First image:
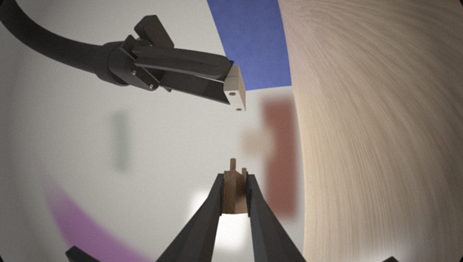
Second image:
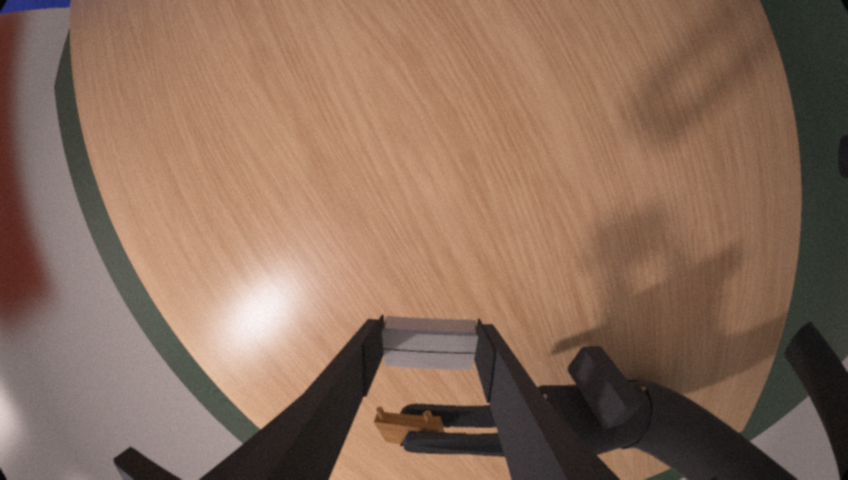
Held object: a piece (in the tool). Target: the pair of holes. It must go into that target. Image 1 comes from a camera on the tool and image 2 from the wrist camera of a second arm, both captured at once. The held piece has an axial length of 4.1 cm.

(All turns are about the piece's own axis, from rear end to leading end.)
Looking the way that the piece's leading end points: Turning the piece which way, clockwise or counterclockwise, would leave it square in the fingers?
clockwise
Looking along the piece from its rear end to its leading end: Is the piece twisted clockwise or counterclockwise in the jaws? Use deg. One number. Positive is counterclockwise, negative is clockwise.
19
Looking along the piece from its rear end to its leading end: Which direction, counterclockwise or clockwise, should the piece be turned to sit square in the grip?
clockwise
